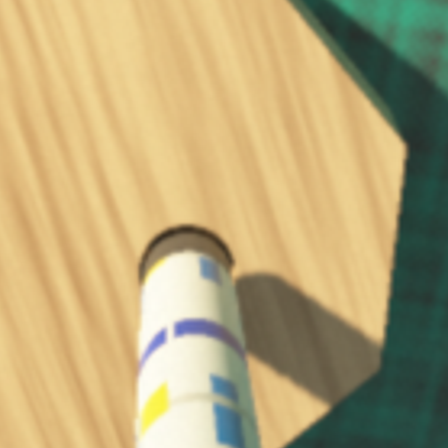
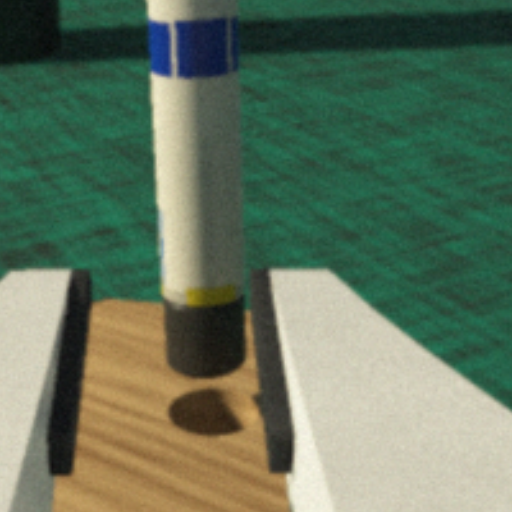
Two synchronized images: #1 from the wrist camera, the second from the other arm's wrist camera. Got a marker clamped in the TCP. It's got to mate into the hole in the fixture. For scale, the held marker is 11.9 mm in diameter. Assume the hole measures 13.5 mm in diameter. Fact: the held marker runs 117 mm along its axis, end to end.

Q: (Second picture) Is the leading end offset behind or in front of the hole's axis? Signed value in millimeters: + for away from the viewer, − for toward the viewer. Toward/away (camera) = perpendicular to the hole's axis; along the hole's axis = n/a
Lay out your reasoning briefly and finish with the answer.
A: The second picture: leading end at (206, 364), hole at (213, 411)
The first picture: leading end at (187, 276), hole at (187, 272)
Let g be the gap along the axis, d the offset away from the second picture's camera, and s the offset to the right in the second picture
s ≈ -0.9 mm
In the second picture it looks 6.8 mm out along the axis: 0.85 g + 0.52 d = 6.8
In the first picture it looks 0.6 mm out along the axis: 0.3 g - 0.78 d + 0.55 s = 0.6
Solving: g = 7.2 mm, d = 1.4 mm
So: 1.4
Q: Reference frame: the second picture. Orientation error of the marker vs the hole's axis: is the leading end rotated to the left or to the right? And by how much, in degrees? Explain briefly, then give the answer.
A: Leading end at (206, 364)
30 mm back along its center line: (199, 167)
If it were straight, that would be at (204, 172)
The difference has a component of 5.5 px to the left
At about 7.28 px/mm, that's 5.5 / 7.28 = 0.8 mm
Its back end leans asin(0.8 / 30) = 2° that way, so its leading end points to the right
So: 2° right
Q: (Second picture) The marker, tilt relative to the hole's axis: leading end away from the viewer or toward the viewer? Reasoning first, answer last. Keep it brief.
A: Leading end at (206, 364)
30 mm back along its center line: (199, 167)
If it were straight, that would be at (204, 172)
The difference has a component of 5.7 px away from the viewer
At about 2.55 px/mm, that's 5.7 / 2.55 = 2.2 mm
Its back end leans asin(2.2 / 30) = 4° that way, so its leading end points toward the viewer
So: toward
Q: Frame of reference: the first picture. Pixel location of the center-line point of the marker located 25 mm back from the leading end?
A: (191, 326)
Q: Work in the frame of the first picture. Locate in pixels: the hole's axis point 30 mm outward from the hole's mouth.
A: (185, 348)
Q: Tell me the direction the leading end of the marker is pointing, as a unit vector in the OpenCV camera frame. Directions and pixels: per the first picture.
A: [-0.05, -0.38, 0.92]
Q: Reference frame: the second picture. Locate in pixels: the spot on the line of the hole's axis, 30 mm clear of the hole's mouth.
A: (211, 224)
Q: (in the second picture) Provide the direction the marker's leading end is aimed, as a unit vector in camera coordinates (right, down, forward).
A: [0.03, 0.94, 0.34]
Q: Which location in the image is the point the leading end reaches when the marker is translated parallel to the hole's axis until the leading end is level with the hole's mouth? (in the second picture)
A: (207, 406)
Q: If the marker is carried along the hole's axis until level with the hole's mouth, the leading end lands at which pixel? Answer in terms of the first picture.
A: (188, 260)
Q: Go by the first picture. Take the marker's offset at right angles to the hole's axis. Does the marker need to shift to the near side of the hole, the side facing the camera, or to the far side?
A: far
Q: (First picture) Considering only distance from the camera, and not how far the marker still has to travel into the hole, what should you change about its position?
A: Move it farther from the camera
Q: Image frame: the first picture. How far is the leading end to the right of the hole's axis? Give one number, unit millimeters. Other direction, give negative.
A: 0.0
